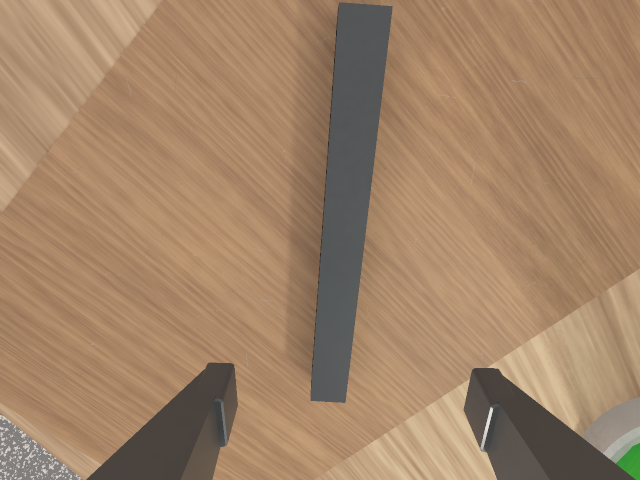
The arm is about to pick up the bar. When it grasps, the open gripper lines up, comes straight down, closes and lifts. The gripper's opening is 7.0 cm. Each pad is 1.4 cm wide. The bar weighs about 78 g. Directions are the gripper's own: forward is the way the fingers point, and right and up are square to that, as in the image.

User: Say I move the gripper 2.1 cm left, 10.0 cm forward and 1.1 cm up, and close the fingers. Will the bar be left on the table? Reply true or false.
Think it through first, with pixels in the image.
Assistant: Open fingertips: (236, 231) and (366, 234)
Their height above the table: 0.5 cm
Way in: clear.
The fingers overlap it by 1.5 cm from their tips.
Width at the pads: 2.1 cm
Once gripped, the pads press on it head-on.
Weight: about 78 g
Center of mass: (342, 237), 0.0 cm horizontally from the middle of where it's gripped
The pads can hold that.
Answer: false

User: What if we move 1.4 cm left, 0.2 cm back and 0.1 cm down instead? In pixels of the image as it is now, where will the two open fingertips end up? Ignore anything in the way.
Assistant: (188, 390) and (421, 395)

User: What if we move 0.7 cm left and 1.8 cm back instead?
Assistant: (193, 436) and (463, 441)

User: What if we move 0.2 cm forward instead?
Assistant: (236, 380) and (463, 384)

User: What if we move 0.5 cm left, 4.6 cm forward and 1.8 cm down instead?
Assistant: (251, 339) and (412, 342)

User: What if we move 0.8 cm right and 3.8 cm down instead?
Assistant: (268, 471) and (473, 475)

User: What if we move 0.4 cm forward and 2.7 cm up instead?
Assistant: (233, 302) and (476, 307)

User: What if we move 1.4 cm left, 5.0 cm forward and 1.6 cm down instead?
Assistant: (231, 329) and (389, 333)

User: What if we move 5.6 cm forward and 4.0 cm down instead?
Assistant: (267, 364) and (412, 367)
